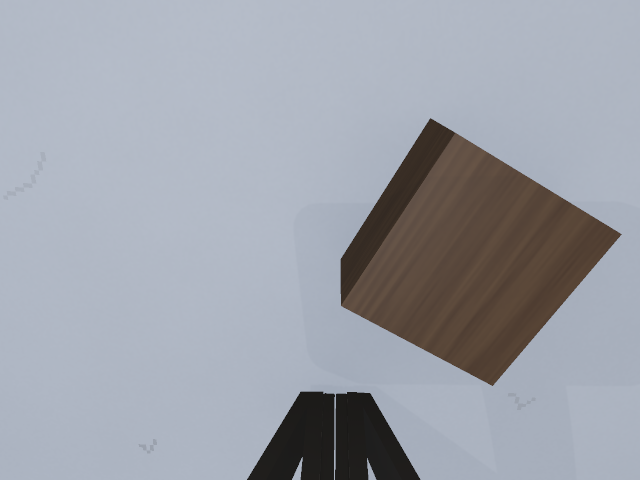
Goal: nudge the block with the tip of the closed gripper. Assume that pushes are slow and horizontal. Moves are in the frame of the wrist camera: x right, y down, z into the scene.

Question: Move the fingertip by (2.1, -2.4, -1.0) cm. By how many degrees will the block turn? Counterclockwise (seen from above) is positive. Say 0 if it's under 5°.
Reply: 30

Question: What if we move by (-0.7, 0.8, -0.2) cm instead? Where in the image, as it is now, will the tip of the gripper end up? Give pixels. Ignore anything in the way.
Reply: (298, 457)

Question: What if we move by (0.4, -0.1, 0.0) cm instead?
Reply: (357, 403)
